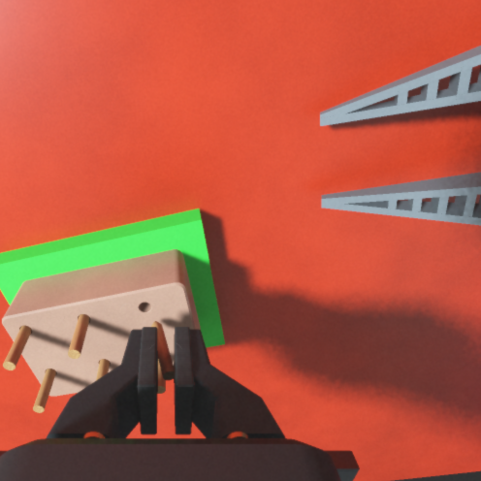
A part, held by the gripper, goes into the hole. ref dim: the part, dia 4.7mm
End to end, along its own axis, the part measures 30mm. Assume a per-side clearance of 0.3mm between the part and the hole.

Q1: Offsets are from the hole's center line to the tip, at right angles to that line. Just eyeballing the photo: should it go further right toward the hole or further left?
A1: It should go further left.
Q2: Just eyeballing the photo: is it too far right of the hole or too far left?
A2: It's too far right.
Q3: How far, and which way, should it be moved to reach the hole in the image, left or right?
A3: 4.6 mm left
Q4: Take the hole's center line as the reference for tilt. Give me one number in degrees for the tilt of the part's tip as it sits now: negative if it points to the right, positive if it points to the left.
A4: +11°
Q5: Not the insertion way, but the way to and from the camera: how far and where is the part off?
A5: 5.2 mm too far from the camera
